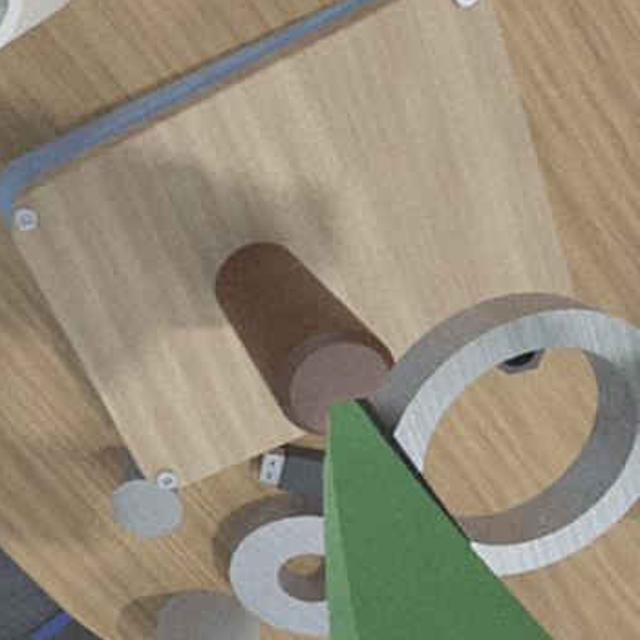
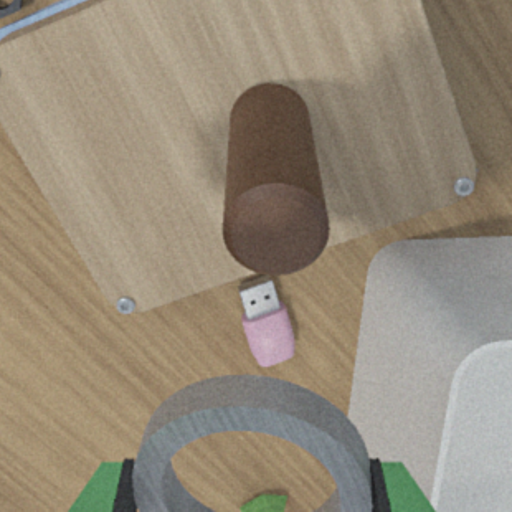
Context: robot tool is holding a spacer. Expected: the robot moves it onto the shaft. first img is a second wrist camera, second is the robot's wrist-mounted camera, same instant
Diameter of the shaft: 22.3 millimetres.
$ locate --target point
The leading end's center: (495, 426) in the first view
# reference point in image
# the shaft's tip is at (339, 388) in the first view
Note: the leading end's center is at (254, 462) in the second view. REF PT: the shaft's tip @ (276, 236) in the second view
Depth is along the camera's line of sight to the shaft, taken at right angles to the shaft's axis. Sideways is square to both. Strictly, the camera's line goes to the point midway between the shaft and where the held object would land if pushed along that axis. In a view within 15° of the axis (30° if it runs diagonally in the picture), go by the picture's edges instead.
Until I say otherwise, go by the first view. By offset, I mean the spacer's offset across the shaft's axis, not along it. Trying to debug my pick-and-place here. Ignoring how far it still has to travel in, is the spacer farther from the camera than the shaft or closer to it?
Closer
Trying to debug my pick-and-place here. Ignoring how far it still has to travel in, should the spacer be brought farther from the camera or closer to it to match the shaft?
Farther
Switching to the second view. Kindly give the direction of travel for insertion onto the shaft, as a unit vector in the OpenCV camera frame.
[0.00, -0.38, 0.92]
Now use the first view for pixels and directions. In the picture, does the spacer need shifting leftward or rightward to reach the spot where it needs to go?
It needs shifting leftward.
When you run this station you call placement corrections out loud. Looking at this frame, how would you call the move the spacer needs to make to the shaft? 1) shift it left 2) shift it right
1
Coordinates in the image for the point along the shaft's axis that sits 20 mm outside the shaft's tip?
(382, 443)
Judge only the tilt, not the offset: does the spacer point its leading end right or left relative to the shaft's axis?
left
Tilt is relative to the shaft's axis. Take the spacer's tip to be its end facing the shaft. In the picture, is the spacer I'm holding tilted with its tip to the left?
Yes
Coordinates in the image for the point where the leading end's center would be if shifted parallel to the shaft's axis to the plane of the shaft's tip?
(370, 310)
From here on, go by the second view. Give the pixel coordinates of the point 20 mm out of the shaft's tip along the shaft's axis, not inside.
(279, 297)
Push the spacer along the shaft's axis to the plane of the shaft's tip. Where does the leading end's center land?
(253, 296)
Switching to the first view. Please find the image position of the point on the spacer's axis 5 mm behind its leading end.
(521, 445)
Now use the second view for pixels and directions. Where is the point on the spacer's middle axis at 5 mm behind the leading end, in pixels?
(251, 489)
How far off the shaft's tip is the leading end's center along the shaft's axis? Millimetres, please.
42.2 mm
